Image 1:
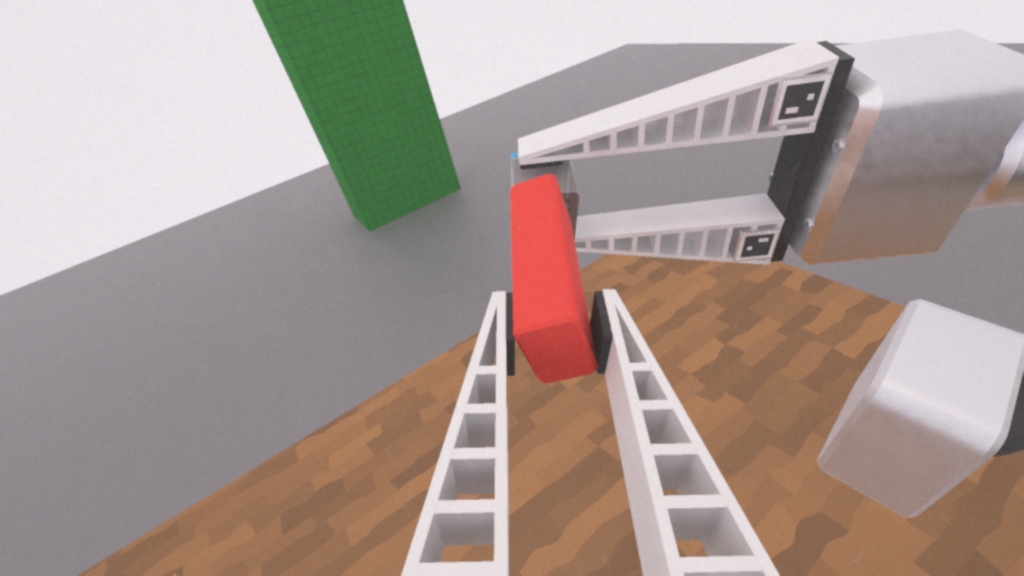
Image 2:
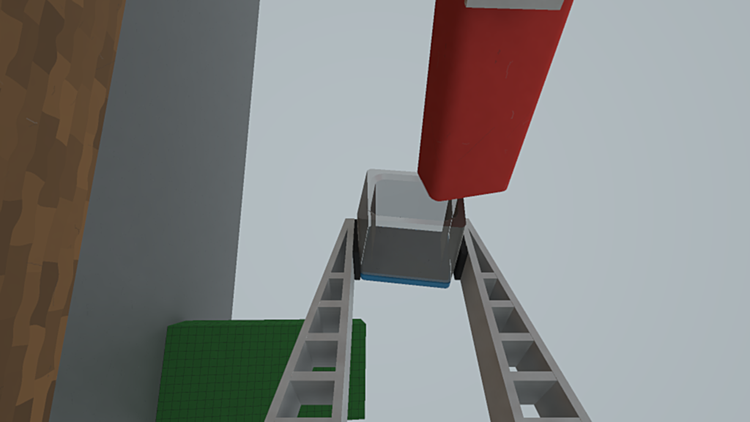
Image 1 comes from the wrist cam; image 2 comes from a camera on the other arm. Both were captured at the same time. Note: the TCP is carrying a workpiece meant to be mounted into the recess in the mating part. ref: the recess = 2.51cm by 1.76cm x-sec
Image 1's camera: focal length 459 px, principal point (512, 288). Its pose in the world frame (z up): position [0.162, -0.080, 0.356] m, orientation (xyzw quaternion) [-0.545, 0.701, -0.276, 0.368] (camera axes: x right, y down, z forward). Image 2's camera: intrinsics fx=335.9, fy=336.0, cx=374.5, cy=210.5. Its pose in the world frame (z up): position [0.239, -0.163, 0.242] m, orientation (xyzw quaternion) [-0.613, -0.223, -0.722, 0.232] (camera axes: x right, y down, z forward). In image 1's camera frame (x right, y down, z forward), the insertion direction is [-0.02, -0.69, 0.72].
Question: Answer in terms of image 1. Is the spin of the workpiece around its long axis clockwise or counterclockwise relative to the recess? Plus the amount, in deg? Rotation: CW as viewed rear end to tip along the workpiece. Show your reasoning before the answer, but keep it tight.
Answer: Across its tip, its midline runs from (521, 212) to (561, 199)
Matched to the recess, that would run from (520, 206) to (561, 205)
So it's rolled about 20° counterclockwise
So: counterclockwise, 20°
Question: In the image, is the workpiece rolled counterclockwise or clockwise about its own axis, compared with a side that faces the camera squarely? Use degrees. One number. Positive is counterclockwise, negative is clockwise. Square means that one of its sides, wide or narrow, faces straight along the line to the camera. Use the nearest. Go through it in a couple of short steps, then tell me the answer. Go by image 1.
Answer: Across its tip, its midline runs from (521, 212) to (561, 199)
Square to the camera, that would run from (520, 208) to (561, 203)
So it's rolled about 12° counterclockwise
So: 12
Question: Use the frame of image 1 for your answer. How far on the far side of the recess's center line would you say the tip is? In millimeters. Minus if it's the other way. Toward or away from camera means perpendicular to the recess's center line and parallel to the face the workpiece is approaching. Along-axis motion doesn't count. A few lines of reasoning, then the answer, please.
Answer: Image 1: tip at (541, 206), recess at (544, 229)
Image 2: tip at (460, 181), recess at (412, 195)
Let g be the gap along the axis, d the offset away from image 1's camera, and s the offset to the right in image 1
s ≈ -0.2 mm
In image 1 it looks -8.1 mm out along the axis: 0.6 g + 0.8 d = -8.1
In image 2 it looks 5.7 mm out along the axis: 0.75 g - 0.1 d - 0.65 s = 5.7
Solving: g = 5.5 mm, d = -14.3 mm
So: -14.3
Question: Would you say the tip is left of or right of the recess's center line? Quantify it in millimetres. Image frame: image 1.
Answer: left, 0.2 mm
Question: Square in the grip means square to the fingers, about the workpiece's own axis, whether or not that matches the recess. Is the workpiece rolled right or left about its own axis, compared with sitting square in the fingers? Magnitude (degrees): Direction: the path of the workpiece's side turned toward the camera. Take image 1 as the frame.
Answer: left, 20°
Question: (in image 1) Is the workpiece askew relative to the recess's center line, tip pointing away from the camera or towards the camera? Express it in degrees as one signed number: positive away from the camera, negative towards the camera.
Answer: 0
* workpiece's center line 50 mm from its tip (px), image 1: (552, 307)
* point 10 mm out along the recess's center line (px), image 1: (546, 245)
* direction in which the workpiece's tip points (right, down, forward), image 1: [-0.02, -0.69, 0.72]
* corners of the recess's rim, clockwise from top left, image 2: (376, 175), (451, 180), (453, 218), (369, 211)
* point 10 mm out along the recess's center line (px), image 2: (414, 169)
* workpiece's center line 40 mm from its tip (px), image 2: (492, 40)
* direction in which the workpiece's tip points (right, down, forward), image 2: [0.00, 0.72, 0.69]
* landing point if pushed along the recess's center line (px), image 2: (457, 194)
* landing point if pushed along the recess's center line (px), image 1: (540, 197)
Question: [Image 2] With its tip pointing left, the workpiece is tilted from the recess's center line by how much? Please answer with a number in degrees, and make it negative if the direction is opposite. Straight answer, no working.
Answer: 0
